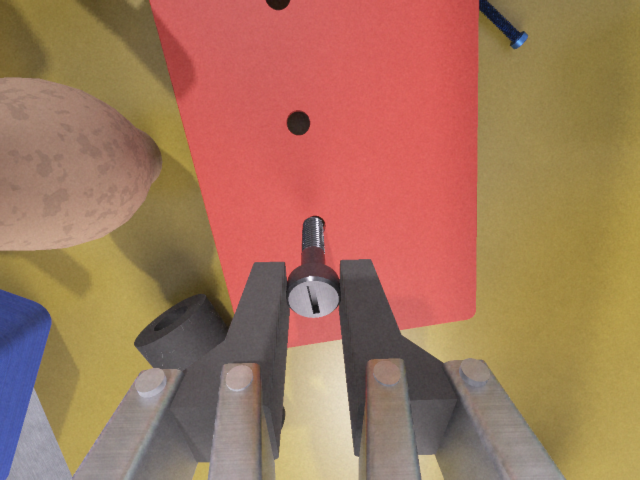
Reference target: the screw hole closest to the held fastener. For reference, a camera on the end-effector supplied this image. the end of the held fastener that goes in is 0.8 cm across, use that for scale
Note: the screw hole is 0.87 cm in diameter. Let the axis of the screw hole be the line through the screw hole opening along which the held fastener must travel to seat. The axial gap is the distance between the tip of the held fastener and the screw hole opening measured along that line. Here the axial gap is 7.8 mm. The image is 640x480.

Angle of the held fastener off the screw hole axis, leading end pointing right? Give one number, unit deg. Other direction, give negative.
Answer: 3
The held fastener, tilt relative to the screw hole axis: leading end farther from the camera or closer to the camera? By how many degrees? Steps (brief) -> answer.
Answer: If it were straight, the held fastener would be seen about 16° from end-on
It's seen about 30° from end-on
Its tail end leans 30 - 16 = 14° farther from the camera, so its leading end points closer to the camera
Final answer: Closer, 14 deg
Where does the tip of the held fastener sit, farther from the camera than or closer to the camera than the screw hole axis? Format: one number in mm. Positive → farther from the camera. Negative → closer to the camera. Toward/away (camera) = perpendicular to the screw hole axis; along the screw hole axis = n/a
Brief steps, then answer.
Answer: Leading end at [312, 225], screw hole at [315, 226]
Gap along the axis ≈ 7.8 mm
Pushed straight in, it lands at [312, 220]
Its miss has a component of 6.1 px closer to the camera
Scale that way ≈ 2.4 px/mm
Offset = 6.1 / 2.4 = 2.5 mm
Final answer: -2.5
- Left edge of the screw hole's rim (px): [304, 227]
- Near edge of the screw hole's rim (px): [313, 215]
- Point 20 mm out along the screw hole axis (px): [317, 241]
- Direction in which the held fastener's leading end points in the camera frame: [-0.02, -0.54, 0.84]
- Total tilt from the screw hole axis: 15 deg
